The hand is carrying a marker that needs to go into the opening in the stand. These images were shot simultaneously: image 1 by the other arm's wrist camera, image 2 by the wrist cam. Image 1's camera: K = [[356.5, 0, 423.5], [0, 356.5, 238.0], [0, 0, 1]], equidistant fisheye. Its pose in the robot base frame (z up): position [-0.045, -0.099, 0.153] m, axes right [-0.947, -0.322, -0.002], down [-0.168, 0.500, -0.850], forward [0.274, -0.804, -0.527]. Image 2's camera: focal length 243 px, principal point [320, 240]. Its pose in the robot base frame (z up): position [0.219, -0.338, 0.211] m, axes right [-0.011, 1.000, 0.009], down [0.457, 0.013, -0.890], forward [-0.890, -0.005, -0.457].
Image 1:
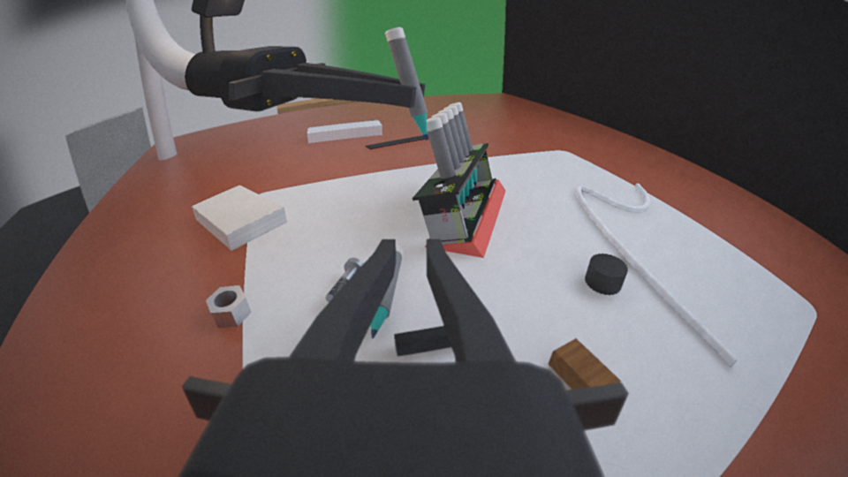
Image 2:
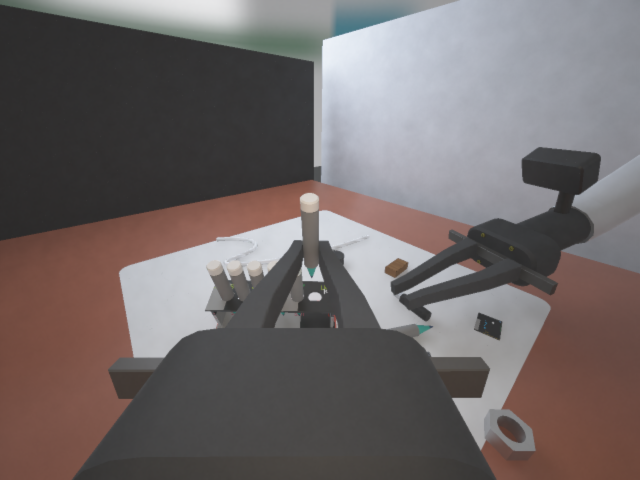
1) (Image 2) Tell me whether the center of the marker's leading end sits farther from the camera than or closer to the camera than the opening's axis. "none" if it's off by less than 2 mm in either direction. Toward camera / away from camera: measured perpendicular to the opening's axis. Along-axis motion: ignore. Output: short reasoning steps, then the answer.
Image 2: leading end at [311, 277], opening at [314, 296]
Image 1: leading end at [426, 140], opening at [441, 183]
Let g be the gap along the axis, d the offset away from image 2's camera, and s the offset to the right in image 2
s ≈ -2.6 mm
In image 2 it looks 16.8 mm out along the axis: 0.54 g + 0.84 d + 0.01 s = 16.8
In image 1 it looks 34.5 mm out along the axis: 0.95 g - 0.1 d - 0.29 s = 34.5
Solving: g = 35.2 mm, d = -2.6 mm
So: closer
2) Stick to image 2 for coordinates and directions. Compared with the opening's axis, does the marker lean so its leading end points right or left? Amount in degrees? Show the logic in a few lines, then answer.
Leading end at [311, 277]
50 mm back along its center line: [310, 238]
If it were straight, that would be at [310, 238]
The difference has a component of 0.0 px right
At about 1.29 px/mm, that's 0.0 / 1.29 = 0.0 mm
Its back end leans asin(0.0 / 50) = 0° that way
So: 0°
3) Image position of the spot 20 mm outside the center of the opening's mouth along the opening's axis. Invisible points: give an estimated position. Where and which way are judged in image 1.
[434, 159]
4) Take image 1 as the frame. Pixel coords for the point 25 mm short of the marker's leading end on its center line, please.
[417, 108]
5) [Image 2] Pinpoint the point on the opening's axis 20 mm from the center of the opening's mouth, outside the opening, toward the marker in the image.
[314, 284]
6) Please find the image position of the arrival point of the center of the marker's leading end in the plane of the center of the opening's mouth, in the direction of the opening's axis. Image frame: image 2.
[312, 298]
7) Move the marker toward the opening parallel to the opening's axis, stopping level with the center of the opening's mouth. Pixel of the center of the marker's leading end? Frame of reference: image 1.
[439, 182]
